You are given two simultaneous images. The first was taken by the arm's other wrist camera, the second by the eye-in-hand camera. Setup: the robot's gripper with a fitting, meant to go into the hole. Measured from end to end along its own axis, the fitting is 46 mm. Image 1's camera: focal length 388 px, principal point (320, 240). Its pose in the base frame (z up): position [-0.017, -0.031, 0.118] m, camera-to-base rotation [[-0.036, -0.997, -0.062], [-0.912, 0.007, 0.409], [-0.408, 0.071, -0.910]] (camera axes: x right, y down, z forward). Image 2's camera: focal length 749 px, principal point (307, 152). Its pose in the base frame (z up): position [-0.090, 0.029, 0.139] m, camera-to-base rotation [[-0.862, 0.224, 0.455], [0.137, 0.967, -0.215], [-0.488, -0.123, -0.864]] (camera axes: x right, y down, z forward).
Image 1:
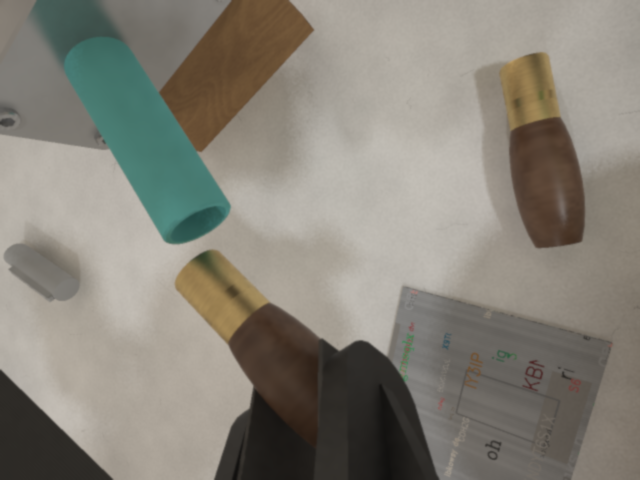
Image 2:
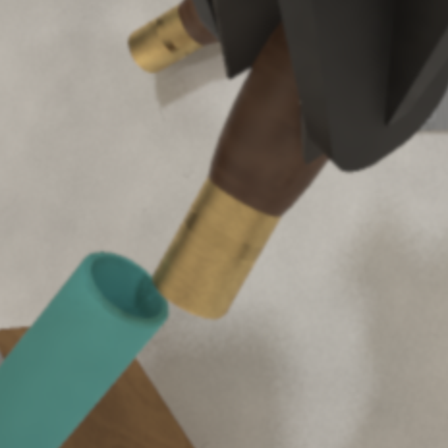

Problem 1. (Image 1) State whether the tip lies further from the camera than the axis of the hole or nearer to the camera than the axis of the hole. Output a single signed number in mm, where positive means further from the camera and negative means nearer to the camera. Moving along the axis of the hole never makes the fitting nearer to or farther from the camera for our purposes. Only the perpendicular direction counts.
6
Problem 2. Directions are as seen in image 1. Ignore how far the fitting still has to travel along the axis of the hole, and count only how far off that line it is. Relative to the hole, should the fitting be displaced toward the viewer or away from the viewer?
Toward the viewer
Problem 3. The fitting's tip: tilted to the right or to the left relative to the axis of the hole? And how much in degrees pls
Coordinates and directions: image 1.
12° left
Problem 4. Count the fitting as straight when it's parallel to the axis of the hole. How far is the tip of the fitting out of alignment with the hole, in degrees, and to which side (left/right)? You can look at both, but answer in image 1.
12 degrees, left
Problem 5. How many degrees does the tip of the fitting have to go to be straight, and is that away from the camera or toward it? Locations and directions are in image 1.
6°, toward the camera
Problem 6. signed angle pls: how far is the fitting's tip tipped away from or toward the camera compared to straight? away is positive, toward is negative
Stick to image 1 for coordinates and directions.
+6°
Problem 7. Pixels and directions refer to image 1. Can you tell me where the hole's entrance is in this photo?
(199, 224)
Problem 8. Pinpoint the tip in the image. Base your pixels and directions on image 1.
(197, 269)
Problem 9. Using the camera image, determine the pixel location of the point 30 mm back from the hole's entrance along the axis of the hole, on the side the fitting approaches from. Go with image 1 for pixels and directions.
(283, 360)
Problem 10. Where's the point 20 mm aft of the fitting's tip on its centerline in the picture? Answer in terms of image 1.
(266, 340)
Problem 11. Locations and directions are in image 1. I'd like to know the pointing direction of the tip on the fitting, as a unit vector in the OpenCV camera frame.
[-0.72, -0.65, 0.22]
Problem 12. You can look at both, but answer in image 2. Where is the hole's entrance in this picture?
(127, 286)
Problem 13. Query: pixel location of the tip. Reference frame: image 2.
(188, 296)
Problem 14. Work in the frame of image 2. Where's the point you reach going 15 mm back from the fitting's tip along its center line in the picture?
(243, 199)
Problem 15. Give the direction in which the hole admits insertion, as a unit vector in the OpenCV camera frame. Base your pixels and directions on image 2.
[-0.63, 0.74, 0.25]
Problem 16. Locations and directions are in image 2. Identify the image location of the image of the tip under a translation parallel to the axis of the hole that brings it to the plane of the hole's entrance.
(163, 326)
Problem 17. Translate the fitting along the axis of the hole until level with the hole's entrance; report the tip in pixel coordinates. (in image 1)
(182, 245)
